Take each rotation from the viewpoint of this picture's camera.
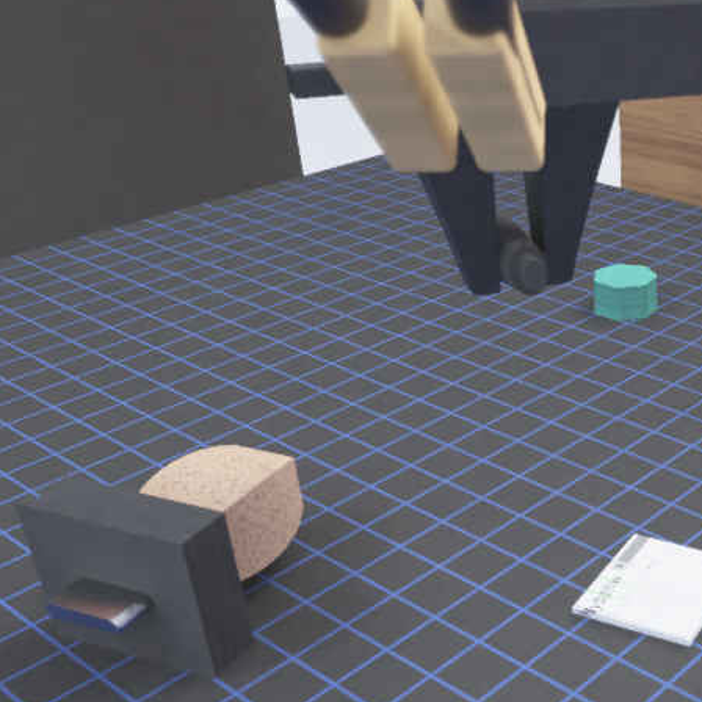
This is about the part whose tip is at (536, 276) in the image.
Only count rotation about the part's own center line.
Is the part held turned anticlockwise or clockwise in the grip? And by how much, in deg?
8° anticlockwise
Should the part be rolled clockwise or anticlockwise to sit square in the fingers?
Clockwise
